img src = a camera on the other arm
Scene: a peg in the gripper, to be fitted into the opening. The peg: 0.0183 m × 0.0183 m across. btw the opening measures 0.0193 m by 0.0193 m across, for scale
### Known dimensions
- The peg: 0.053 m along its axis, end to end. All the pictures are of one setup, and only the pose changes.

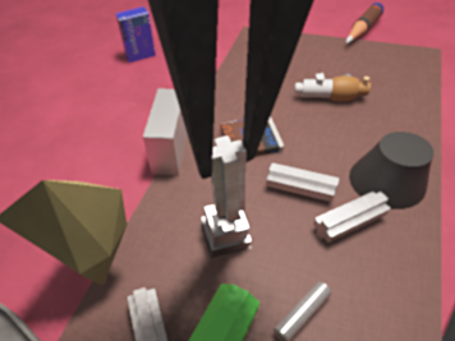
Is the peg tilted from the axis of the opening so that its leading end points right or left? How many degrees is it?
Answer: Right, 4°
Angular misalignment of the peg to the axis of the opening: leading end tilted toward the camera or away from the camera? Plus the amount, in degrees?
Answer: Toward, 1°
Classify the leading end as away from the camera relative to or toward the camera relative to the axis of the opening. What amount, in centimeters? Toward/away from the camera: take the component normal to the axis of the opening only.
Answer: Toward, 0.5 cm
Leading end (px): (229, 209)
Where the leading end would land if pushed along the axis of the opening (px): (228, 223)
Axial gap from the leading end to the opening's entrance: 1.7 cm

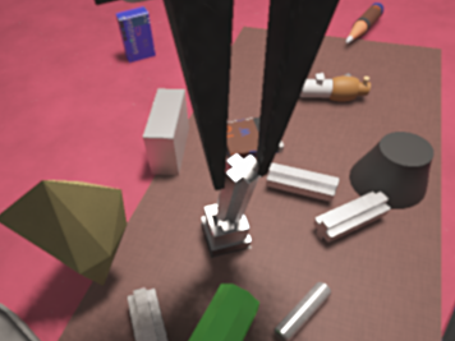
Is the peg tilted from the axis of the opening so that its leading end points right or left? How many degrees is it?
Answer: Left, 6°
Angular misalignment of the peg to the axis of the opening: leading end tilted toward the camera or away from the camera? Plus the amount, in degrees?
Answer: Away, 6°
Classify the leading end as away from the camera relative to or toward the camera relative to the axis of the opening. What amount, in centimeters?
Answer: Away, 0.1 cm
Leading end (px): (229, 212)
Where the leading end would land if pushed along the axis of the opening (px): (229, 215)
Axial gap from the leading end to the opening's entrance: 0.5 cm

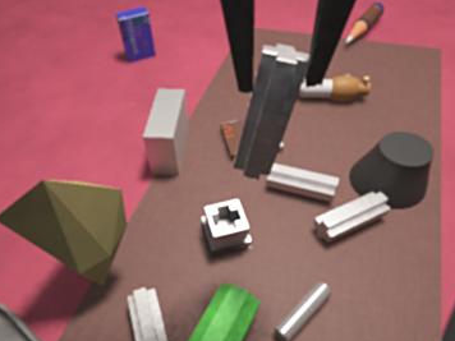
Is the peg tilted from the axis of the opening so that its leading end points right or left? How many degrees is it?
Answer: Left, 8°
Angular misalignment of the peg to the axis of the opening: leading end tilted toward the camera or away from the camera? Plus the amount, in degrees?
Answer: Toward, 17°
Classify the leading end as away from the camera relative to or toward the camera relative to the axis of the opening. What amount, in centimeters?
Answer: Toward, 1.2 cm
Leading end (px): (251, 168)
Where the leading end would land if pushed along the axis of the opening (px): (241, 233)
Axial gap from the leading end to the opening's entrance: 6.7 cm

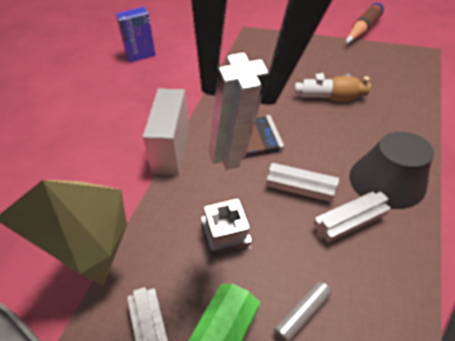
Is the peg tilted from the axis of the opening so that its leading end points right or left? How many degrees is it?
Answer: Left, 6°
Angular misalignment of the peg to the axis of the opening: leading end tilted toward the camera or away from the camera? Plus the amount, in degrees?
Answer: Away, 4°
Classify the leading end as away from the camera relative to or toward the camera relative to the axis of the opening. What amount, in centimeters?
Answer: Away, 0.1 cm
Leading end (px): (226, 155)
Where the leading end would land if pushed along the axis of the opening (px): (224, 216)
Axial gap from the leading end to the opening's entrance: 6.0 cm

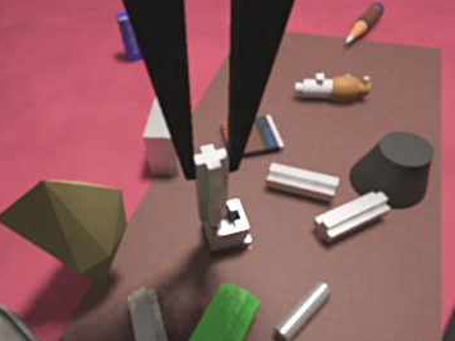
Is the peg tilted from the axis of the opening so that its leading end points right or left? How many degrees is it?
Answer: Right, 1°
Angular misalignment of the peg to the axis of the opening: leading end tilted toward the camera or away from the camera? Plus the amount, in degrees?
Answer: Toward, 4°
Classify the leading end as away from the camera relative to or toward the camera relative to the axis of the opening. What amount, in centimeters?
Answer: Toward, 0.3 cm
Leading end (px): (212, 215)
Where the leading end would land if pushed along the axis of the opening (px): (212, 221)
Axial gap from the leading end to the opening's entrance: 0.7 cm

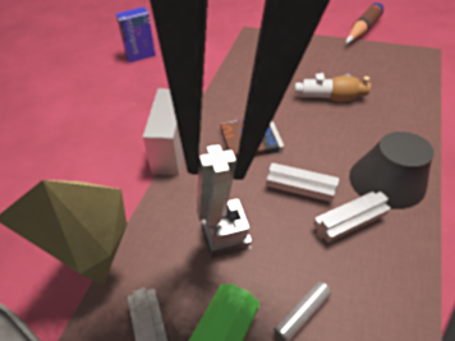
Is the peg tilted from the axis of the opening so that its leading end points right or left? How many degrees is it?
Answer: Left, 4°
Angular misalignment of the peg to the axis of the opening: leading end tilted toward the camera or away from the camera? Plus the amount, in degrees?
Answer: Toward, 1°
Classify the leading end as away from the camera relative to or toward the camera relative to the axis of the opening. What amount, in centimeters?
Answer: Toward, 0.4 cm
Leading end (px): (211, 214)
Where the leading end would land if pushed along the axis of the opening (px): (211, 222)
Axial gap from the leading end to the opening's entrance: 1.0 cm

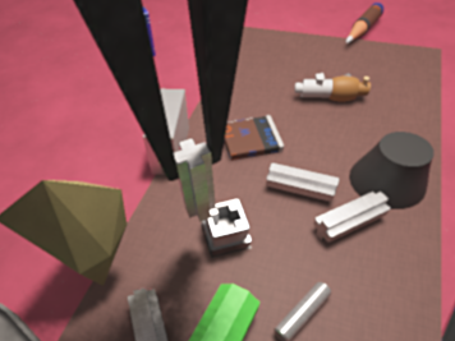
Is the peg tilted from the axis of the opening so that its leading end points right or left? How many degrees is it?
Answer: Right, 3°
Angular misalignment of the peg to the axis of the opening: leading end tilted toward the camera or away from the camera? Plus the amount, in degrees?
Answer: Away, 1°
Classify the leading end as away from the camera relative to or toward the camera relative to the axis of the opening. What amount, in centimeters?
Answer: Toward, 0.4 cm
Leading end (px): (200, 209)
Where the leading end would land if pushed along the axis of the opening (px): (201, 222)
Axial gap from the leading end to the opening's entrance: 1.7 cm

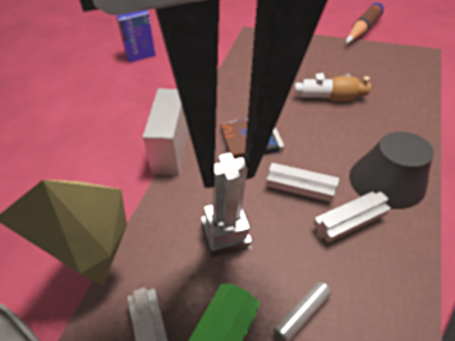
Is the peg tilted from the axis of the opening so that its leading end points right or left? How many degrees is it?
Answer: 0°
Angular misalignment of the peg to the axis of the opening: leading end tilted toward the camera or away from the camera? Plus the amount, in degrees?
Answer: 0°
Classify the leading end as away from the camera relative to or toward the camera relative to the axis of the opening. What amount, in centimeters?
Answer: 0.0 cm
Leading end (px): (226, 217)
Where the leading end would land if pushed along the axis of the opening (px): (226, 217)
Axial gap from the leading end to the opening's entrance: 0.0 cm
